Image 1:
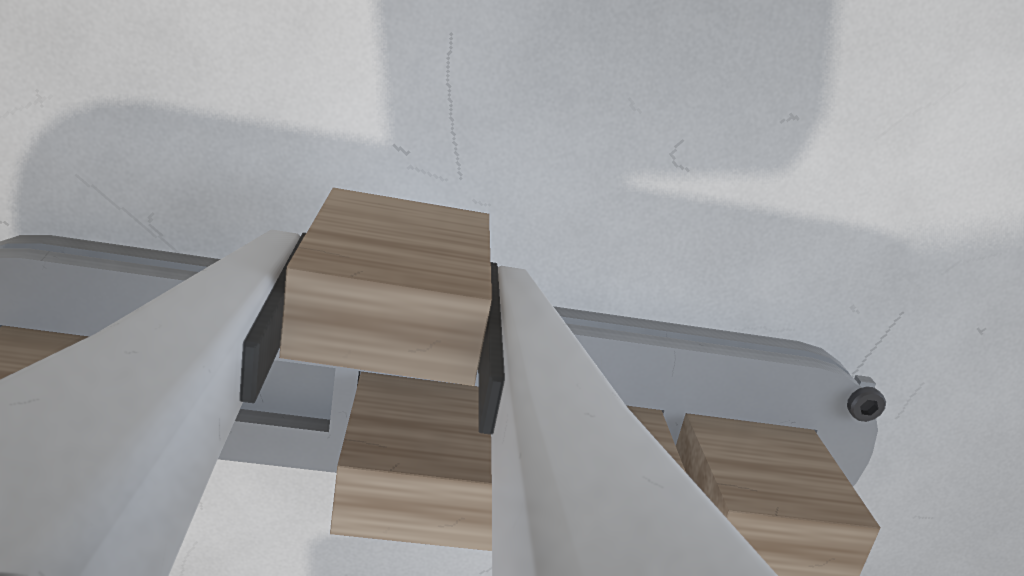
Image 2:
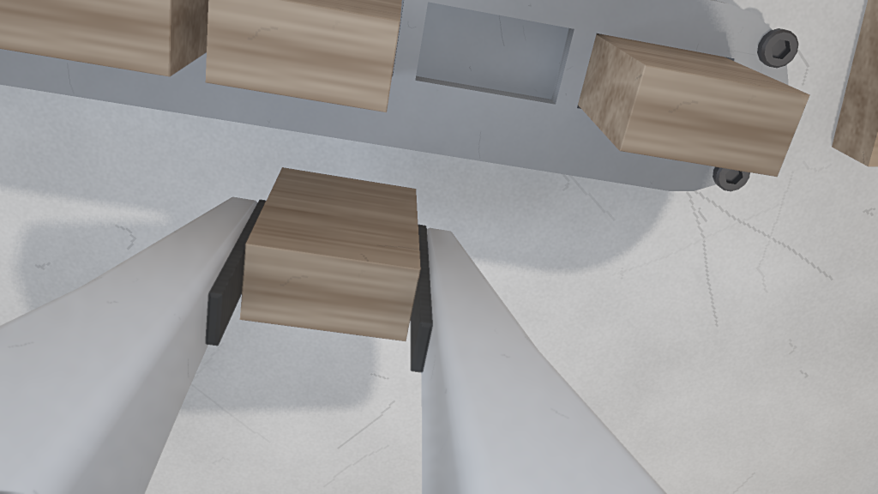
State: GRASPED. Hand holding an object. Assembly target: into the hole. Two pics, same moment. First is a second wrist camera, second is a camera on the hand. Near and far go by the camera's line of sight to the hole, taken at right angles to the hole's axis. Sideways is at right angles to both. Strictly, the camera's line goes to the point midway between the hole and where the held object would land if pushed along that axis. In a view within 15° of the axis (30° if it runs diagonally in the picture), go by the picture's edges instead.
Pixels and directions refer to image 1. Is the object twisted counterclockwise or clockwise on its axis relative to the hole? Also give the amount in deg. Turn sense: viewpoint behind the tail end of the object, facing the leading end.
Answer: Clockwise, 0.7 degrees
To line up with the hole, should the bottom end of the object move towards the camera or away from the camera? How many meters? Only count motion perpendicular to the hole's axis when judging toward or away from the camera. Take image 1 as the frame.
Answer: Away, 0.036 m
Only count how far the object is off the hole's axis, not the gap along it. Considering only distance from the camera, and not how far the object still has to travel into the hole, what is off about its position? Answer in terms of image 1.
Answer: It is too close to the camera
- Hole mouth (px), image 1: [258, 391]
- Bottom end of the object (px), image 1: [406, 237]
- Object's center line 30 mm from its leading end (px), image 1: [386, 318]
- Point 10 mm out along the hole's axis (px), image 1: [243, 423]
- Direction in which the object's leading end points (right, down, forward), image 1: [-0.04, -0.40, 0.92]
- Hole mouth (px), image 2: [494, 55]
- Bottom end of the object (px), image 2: [345, 208]
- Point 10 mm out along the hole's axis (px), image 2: [500, 66]
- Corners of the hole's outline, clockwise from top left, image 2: [427, 1], [574, 29], [555, 104], [415, 80]
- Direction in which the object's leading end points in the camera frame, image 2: [-0.06, -0.43, 0.90]
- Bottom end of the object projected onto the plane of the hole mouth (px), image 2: [345, 208]
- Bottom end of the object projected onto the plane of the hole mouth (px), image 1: [406, 236]
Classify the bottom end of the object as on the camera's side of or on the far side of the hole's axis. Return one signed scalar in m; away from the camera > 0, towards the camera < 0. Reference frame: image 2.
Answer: +0.028
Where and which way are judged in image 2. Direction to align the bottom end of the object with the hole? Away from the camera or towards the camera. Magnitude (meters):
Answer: Towards, 0.028 m
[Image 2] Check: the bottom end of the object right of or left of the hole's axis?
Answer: Left
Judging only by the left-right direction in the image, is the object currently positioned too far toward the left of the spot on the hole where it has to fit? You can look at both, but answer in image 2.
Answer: Yes
